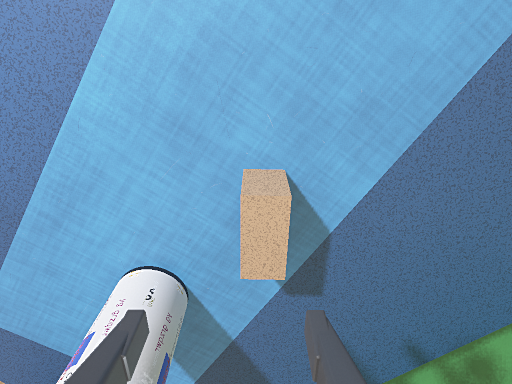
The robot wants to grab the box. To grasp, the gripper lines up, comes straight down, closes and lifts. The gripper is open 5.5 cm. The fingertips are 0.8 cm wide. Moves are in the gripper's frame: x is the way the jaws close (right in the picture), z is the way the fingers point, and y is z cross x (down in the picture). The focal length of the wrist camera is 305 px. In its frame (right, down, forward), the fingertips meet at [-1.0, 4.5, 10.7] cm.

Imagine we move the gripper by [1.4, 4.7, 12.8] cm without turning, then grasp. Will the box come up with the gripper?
Yes

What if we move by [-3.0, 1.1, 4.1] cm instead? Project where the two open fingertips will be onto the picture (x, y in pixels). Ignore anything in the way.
[116, 270] and [229, 271]

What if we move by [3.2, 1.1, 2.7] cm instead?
[243, 292] and [365, 292]

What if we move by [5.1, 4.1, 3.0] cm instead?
[281, 335] and [392, 335]

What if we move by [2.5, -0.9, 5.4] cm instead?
[229, 221] and [339, 221]

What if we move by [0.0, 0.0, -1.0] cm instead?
[137, 345] and [309, 345]

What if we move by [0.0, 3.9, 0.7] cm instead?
[166, 377] and [296, 378]

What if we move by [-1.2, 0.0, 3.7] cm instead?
[148, 256] and [267, 257]

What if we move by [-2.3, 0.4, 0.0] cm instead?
[83, 329] and [238, 329]
